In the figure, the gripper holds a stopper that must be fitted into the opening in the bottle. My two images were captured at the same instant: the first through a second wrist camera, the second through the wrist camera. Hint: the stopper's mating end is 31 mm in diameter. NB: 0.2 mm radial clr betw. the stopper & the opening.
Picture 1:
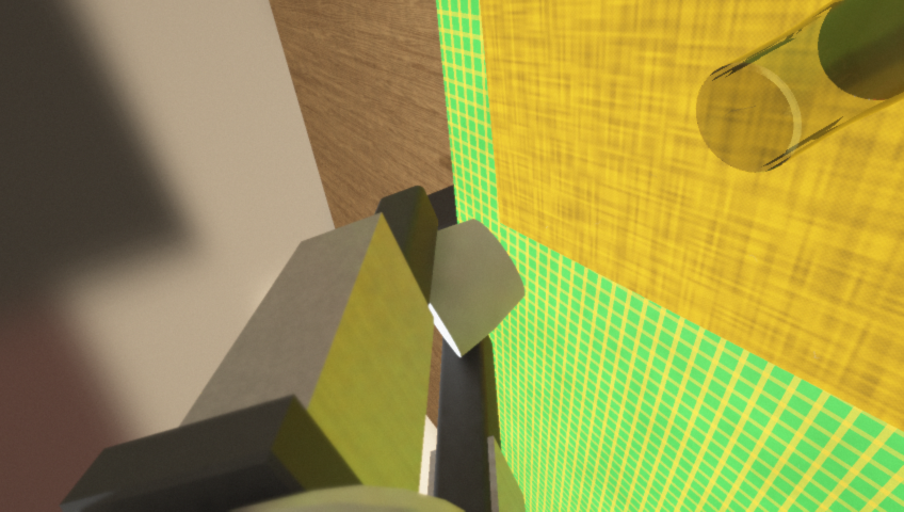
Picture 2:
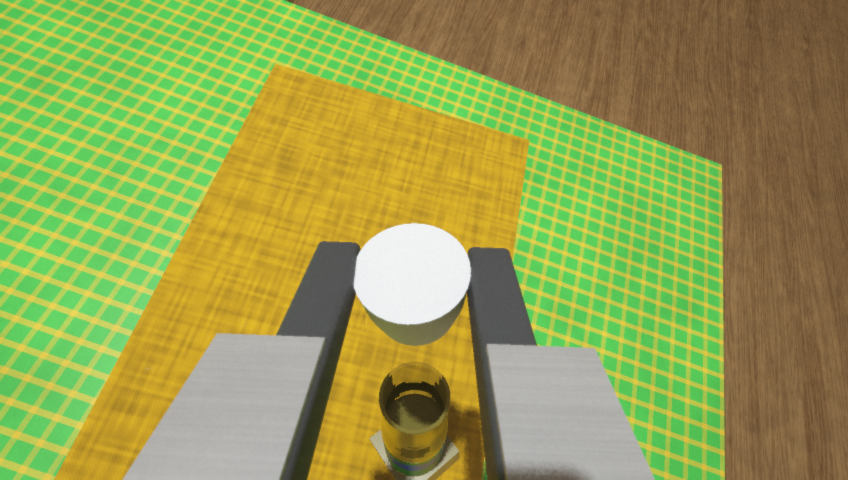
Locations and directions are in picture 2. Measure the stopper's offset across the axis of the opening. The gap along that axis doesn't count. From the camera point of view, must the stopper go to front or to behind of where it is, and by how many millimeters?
To front, 1 mm
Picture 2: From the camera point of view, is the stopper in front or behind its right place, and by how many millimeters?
Behind, 1 mm
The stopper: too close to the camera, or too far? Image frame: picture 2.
Too far
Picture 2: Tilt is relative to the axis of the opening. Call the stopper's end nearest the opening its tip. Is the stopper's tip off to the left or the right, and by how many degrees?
The right, 4°
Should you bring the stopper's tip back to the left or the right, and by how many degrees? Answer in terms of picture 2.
The left, 4°
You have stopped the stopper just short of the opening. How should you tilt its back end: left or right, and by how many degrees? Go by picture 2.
Right, 4°
